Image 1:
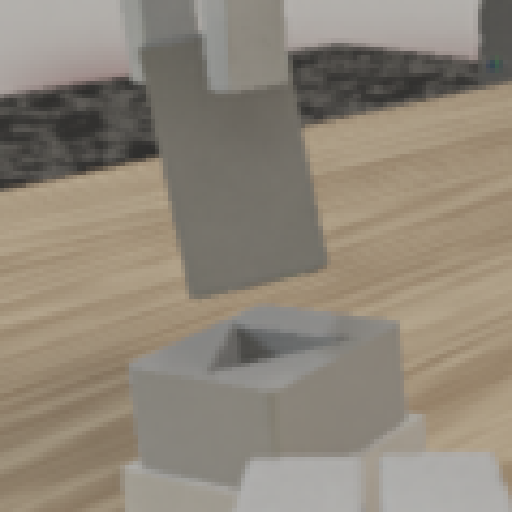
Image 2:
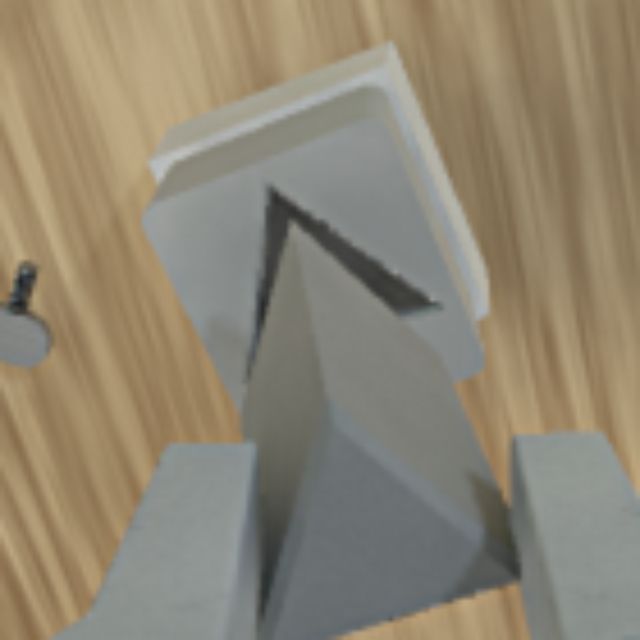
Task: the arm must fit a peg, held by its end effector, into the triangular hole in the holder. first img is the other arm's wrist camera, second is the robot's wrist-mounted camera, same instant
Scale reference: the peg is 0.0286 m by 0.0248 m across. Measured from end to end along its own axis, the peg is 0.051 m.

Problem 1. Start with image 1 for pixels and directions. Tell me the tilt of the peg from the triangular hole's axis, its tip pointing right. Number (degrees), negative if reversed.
5

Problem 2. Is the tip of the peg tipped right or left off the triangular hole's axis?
Right

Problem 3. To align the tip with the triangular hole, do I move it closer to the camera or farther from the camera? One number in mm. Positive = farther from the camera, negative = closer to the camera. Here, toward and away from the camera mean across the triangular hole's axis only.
-0.9

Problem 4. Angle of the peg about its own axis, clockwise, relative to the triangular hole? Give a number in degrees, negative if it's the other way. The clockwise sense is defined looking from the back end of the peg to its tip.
8
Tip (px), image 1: (252,281)
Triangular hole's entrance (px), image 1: (266,343)
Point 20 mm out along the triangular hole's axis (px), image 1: (256,248)
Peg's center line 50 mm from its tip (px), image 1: (203,39)
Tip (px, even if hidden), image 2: (323,326)
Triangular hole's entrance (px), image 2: (317,292)
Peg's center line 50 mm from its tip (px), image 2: (373,547)
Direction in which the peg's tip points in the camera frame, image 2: [-0.13, -0.28, 0.95]
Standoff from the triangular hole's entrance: 13.1 mm
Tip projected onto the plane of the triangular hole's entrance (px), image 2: (326,287)
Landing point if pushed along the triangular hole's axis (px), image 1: (259,342)

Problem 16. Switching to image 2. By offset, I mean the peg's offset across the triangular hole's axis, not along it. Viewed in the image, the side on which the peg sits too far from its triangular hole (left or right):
Right

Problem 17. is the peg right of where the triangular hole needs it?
yes
